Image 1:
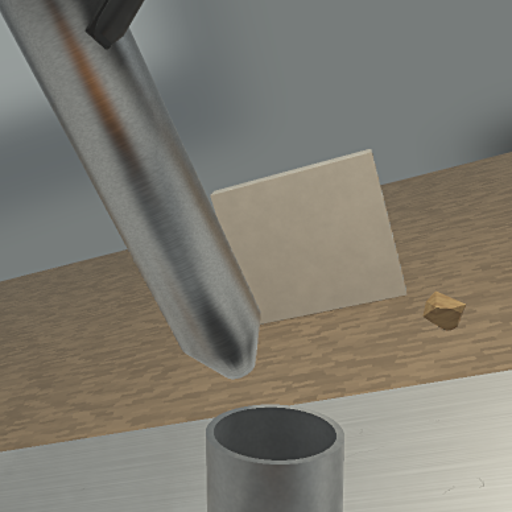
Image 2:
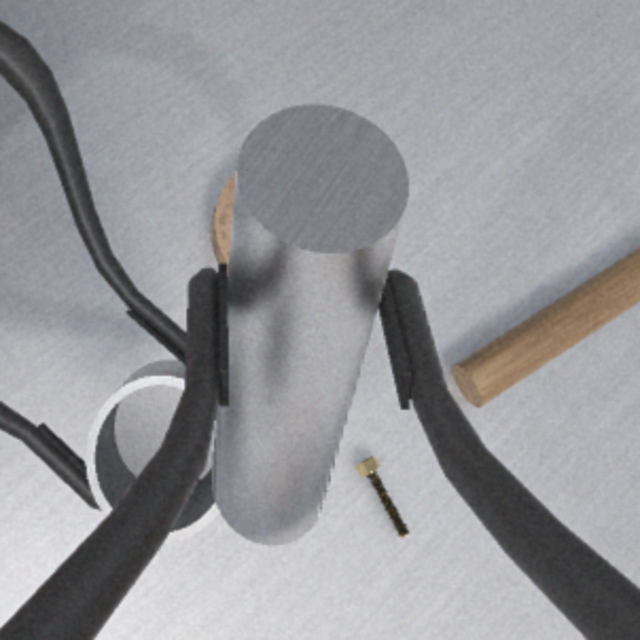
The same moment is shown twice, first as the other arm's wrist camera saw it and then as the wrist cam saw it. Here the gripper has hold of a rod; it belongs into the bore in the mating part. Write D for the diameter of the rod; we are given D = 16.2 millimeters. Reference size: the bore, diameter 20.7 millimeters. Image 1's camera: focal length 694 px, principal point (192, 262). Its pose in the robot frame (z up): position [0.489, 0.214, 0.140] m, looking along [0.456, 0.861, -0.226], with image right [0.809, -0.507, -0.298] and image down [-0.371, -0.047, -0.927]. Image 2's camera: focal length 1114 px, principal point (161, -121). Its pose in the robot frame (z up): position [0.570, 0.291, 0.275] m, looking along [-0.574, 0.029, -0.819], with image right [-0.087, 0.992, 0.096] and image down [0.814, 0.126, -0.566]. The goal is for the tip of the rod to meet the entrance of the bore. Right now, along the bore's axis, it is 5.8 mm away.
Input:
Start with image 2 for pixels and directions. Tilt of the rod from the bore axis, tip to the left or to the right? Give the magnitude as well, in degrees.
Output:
left, 2°
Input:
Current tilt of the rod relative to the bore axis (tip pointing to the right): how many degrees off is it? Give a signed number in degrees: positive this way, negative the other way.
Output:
-2
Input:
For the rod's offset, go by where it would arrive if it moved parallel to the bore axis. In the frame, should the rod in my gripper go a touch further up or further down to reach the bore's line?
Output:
up
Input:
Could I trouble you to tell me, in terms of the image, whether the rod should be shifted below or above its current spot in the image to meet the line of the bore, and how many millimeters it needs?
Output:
Above, 6 mm
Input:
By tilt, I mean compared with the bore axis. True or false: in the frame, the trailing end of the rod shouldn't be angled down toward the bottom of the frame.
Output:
False
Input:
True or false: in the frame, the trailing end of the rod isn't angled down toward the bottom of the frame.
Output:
True
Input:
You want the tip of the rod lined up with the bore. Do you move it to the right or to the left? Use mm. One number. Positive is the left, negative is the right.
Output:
+16
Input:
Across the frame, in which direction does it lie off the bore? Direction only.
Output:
right
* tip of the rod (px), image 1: (239, 367)
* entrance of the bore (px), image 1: (274, 431)
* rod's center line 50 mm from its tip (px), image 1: (122, 133)
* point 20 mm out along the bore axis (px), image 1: (274, 317)
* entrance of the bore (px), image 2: (160, 457)
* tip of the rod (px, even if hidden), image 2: (264, 506)
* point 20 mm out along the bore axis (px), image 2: (155, 477)
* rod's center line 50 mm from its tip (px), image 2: (290, 356)
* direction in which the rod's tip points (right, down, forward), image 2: [0.00, 0.74, 0.68]
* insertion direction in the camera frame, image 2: [0.04, 0.35, 0.94]
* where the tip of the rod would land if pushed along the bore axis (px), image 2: (262, 499)
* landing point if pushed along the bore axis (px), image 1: (239, 396)
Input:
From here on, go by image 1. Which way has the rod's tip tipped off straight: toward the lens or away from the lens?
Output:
Away from the lens, by 18°.
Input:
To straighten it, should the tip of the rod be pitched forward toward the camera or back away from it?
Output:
The tip should be pitched forward toward the camera.
